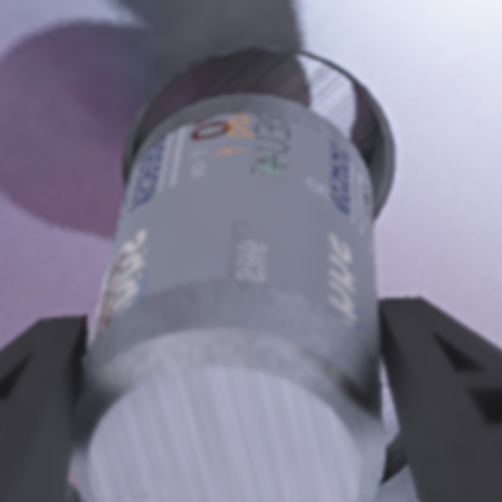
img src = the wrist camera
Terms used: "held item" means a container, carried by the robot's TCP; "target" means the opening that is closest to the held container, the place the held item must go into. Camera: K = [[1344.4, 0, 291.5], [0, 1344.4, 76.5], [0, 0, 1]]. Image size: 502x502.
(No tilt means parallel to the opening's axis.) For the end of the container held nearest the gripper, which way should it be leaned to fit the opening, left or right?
right
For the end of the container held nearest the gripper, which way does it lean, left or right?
left
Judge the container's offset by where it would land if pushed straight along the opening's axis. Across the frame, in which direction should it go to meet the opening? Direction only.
right
